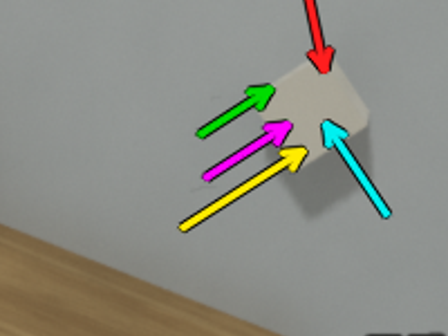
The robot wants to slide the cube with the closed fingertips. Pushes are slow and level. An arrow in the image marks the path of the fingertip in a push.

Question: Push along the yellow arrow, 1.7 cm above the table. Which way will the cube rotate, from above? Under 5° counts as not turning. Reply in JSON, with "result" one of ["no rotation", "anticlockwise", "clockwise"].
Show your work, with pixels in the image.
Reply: The push goes from (183, 227) to (302, 151).
In the image, it goes mostly right.
The center of mass is at (312, 107). Projected to the push's height, it's at (310, 111).
The push's line passes below the center of mass.
Pushing right, below the center of mass, turns it counterclockwise.
Answer: {"result": "anticlockwise"}
